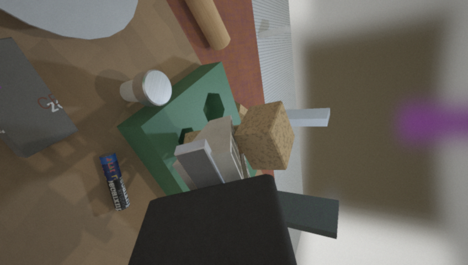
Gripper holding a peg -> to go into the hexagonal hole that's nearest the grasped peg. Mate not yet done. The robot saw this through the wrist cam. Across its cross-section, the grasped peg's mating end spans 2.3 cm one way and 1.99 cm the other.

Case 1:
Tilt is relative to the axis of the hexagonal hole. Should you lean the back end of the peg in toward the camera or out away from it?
away
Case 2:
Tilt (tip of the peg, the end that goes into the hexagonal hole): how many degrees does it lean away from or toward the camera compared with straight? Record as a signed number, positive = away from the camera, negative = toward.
5°
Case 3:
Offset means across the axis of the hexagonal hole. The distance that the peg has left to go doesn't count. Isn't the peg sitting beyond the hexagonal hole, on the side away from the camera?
No
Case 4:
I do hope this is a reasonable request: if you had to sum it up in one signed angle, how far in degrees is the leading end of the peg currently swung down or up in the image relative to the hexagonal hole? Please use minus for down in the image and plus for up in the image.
-6°
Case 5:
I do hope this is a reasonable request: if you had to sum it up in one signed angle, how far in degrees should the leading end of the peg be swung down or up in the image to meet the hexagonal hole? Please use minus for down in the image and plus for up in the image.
+6°
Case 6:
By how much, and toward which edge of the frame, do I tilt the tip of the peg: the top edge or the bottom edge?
6° toward the top edge
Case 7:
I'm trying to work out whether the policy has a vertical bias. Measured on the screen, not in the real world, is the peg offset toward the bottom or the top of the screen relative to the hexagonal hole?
Bottom
